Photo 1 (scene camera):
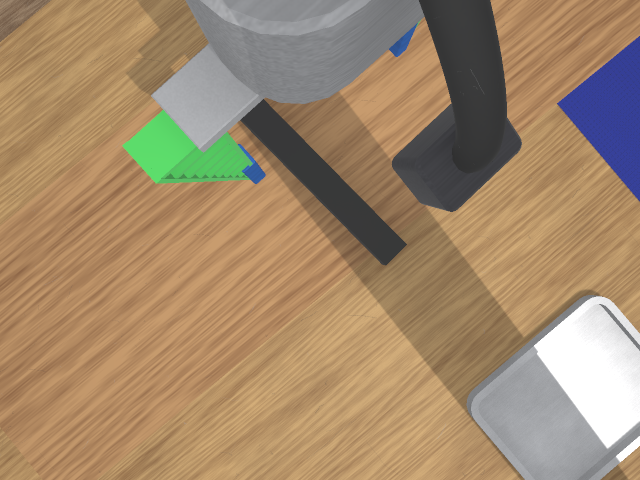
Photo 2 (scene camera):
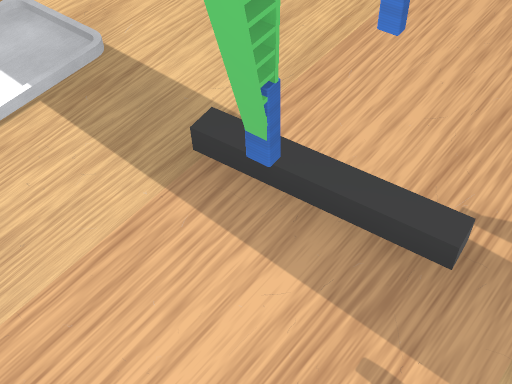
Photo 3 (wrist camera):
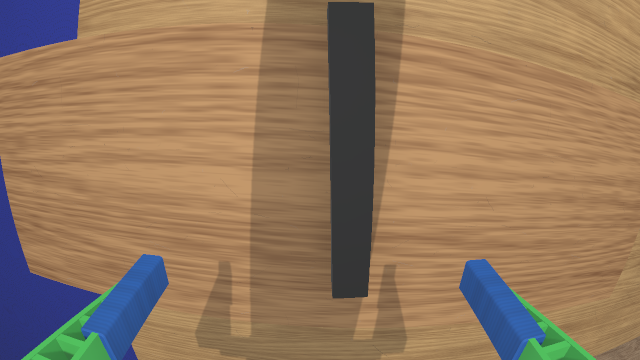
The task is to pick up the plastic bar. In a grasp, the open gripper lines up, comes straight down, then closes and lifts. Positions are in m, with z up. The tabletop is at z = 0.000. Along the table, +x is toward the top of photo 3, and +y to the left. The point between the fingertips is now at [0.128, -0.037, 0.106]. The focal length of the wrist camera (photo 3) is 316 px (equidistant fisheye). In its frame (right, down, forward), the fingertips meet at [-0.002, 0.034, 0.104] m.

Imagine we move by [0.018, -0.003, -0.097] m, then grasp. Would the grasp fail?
No
